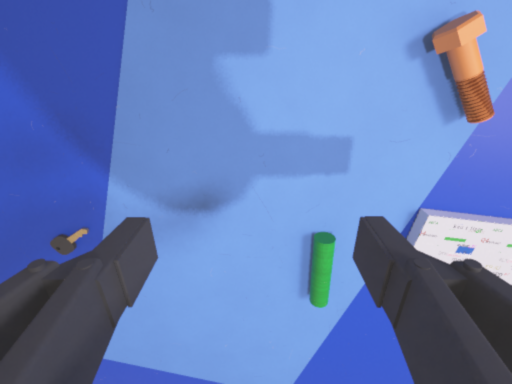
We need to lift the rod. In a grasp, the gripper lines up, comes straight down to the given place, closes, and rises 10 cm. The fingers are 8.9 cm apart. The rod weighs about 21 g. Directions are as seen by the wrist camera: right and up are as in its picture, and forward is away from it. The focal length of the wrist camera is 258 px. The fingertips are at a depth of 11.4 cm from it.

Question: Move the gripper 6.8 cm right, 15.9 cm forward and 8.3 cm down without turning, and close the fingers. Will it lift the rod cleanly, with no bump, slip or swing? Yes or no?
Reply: Yes
